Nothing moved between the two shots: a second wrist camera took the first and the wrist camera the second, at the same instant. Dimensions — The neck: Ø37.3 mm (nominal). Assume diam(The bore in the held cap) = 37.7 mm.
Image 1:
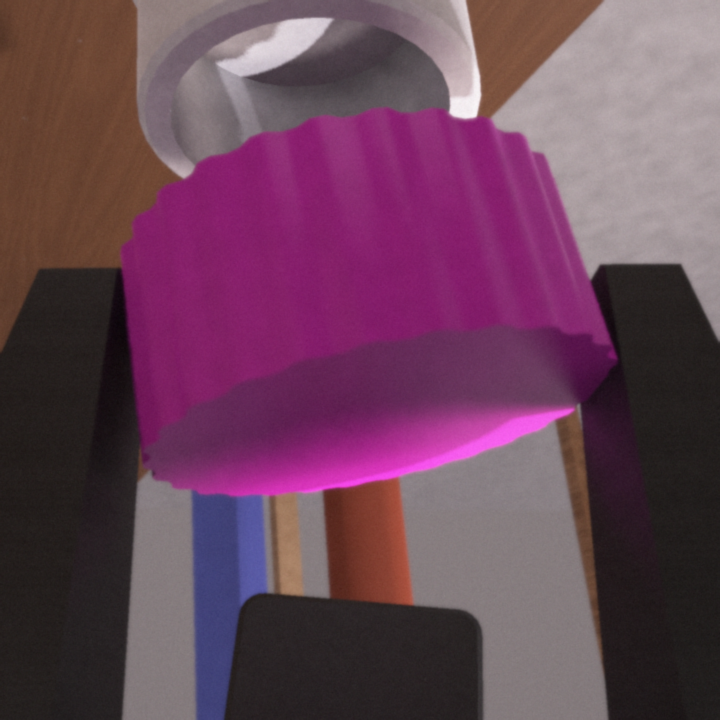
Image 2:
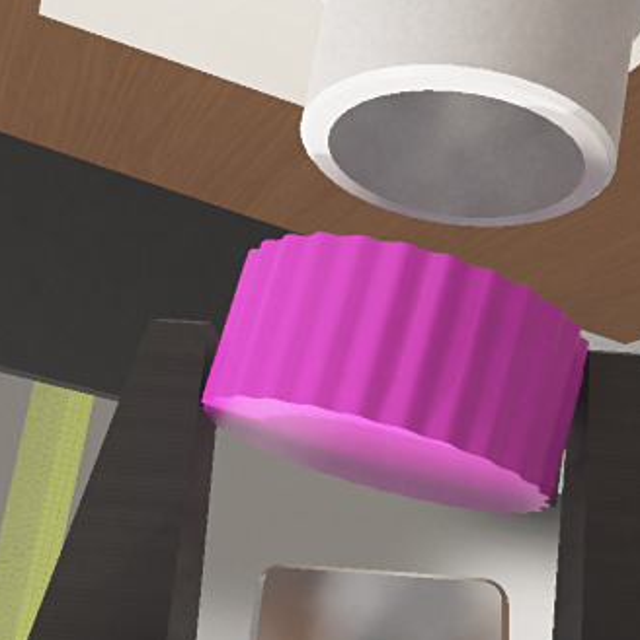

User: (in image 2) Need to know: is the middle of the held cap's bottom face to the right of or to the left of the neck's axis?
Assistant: Left
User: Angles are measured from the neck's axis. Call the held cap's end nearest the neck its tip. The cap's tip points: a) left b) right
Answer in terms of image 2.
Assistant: b
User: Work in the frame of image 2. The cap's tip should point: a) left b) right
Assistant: a
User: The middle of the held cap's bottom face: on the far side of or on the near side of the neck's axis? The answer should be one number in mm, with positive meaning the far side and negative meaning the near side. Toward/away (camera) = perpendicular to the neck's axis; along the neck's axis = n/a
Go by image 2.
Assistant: +4
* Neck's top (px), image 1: (312, 123)
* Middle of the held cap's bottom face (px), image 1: (342, 251)
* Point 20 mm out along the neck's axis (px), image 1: (327, 285)
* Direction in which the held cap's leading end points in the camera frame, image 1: [-0.21, -0.91, 0.35]
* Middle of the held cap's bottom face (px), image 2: (413, 315)
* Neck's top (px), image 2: (454, 161)
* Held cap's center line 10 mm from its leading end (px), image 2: (390, 393)
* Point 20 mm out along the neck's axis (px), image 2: (427, 320)
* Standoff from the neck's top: 18 mm
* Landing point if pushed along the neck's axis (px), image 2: (436, 174)
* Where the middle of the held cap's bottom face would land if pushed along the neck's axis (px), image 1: (327, 99)
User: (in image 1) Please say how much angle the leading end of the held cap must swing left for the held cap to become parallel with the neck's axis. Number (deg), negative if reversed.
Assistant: -6
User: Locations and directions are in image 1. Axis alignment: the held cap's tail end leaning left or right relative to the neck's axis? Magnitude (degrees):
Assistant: Right, 6°
